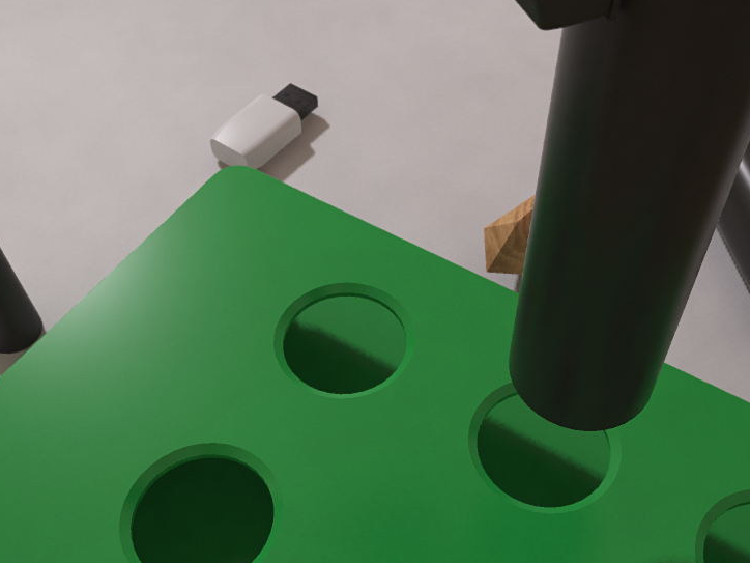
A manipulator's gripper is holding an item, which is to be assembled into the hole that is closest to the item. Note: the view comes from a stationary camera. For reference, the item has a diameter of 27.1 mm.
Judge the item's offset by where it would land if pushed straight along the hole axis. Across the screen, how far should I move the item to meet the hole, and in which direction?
3.4 mm to the left

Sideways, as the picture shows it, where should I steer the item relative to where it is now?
Further left

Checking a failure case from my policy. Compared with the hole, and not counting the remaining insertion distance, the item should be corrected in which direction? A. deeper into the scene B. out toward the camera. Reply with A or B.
A

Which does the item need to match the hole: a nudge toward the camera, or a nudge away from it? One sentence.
It needs a nudge away from the camera.
